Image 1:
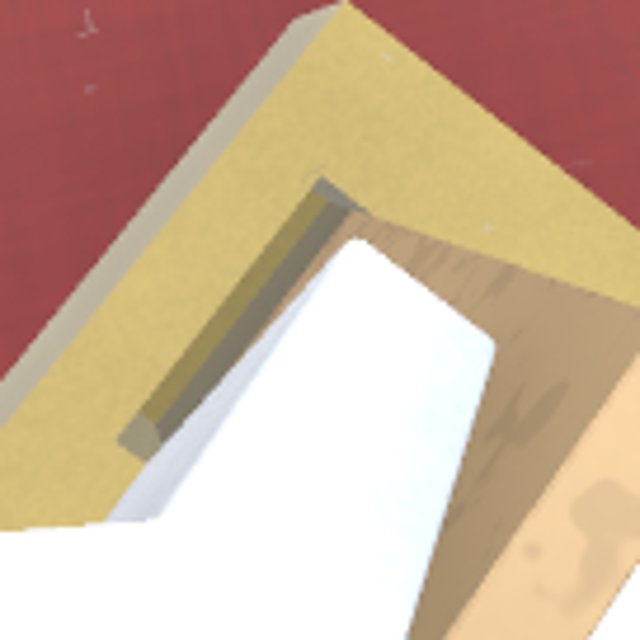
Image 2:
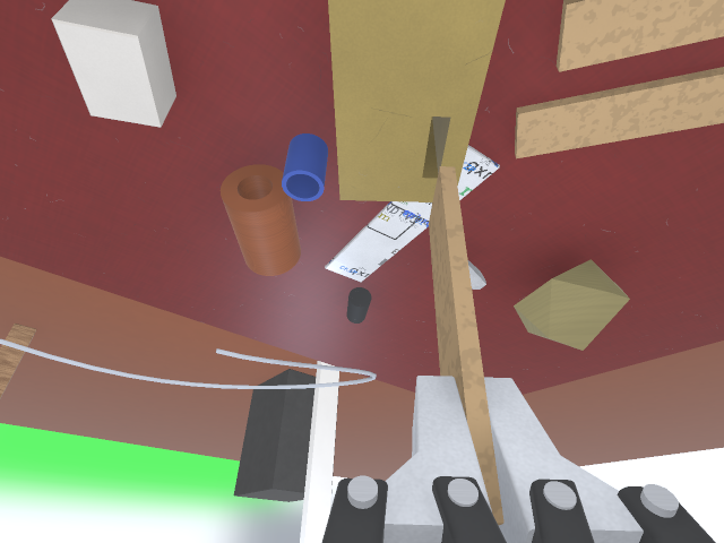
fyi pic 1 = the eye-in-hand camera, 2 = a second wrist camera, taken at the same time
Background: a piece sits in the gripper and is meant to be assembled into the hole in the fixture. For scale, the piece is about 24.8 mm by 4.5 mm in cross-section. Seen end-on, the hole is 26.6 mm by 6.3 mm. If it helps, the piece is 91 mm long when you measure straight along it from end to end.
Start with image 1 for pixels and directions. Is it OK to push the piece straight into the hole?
Yes. It's lined up and straight, so push it straight in.
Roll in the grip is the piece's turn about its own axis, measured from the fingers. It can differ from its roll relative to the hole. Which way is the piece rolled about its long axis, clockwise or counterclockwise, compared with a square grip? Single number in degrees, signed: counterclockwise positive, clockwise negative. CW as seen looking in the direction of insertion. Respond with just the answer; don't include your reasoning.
0
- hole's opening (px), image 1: [249, 326]
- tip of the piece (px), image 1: [269, 365]
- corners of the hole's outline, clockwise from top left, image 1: [321, 175], [377, 218], [174, 485], [114, 441]
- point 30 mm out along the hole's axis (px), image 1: [284, 365]
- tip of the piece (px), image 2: [440, 196]
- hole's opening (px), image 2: [435, 149]
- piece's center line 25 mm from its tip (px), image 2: [447, 258]
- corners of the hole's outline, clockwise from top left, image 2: [431, 116], [450, 117], [438, 178], [422, 177]
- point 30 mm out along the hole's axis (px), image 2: [441, 212]
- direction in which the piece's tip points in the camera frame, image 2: [0.02, -0.82, 0.57]
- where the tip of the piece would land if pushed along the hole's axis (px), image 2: [435, 147]
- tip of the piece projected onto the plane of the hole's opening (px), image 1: [244, 334]
